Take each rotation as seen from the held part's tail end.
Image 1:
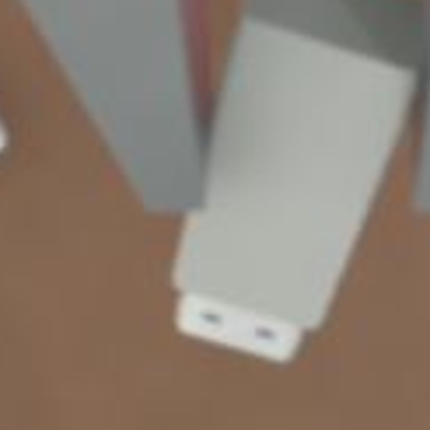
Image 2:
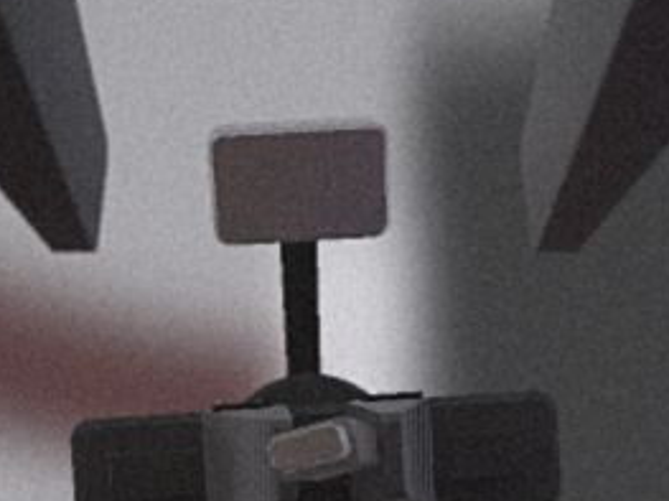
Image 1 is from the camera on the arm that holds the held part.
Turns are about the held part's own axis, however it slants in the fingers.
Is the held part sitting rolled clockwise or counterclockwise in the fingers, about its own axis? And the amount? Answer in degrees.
clockwise, 11 deg
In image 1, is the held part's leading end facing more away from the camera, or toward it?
away
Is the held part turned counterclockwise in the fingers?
no
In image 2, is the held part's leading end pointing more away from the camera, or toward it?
toward
